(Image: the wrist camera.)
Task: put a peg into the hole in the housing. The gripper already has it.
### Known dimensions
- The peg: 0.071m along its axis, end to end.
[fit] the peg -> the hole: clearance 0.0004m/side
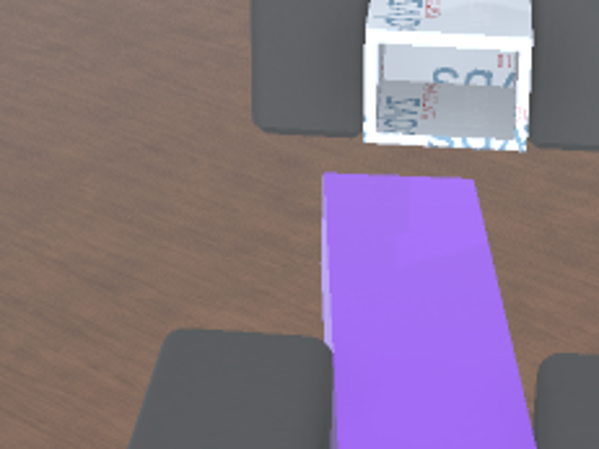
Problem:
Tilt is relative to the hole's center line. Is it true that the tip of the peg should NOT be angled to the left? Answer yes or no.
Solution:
yes
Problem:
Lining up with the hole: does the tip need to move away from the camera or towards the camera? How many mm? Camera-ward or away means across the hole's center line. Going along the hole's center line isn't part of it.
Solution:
5 mm towards
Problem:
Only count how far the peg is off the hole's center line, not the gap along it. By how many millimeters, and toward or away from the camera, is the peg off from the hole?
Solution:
5 mm away from the camera.
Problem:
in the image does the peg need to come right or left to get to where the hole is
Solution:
right
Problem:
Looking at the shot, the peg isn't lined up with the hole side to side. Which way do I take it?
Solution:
Right
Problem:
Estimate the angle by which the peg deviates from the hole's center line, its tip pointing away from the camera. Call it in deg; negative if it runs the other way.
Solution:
1
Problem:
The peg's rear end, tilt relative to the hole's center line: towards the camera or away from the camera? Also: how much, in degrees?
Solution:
1° towards
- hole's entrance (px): [447, 92]
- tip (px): [396, 221]
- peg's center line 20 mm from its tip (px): [407, 303]
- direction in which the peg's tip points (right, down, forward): [-0.15, -0.47, 0.87]
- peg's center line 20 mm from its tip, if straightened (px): [387, 304]
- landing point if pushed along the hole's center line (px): [407, 128]
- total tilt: 5°
